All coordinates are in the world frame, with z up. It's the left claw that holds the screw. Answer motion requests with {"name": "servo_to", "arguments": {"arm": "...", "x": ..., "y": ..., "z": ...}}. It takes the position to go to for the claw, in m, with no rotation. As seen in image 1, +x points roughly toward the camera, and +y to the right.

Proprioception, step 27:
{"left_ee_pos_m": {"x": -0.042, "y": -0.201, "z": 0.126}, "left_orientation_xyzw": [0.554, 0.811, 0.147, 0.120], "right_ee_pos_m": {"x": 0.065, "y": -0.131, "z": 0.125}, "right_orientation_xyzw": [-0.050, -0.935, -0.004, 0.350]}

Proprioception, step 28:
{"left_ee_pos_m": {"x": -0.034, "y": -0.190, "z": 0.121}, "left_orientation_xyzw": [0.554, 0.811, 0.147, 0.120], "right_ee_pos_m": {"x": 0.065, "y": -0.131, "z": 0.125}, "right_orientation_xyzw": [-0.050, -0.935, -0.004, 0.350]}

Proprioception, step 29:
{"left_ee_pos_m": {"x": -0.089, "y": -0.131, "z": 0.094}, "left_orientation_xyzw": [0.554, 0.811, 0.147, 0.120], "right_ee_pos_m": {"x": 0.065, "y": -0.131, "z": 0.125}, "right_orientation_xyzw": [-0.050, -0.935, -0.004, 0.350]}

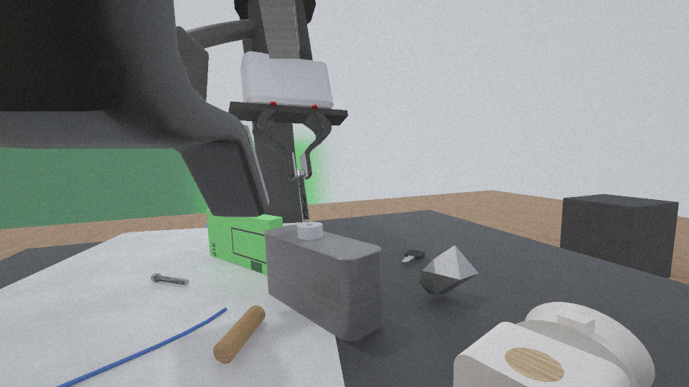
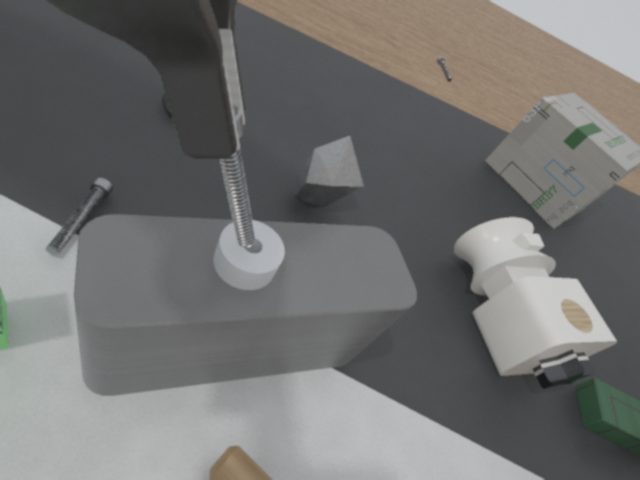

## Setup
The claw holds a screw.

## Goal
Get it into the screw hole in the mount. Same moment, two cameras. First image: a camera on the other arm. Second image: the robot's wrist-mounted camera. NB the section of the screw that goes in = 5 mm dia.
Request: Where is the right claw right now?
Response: {"x": 0.065, "y": -0.131, "z": 0.125}

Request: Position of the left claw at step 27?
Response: {"x": -0.042, "y": -0.201, "z": 0.126}

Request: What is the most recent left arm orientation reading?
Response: [0.554, 0.811, 0.147, 0.120]
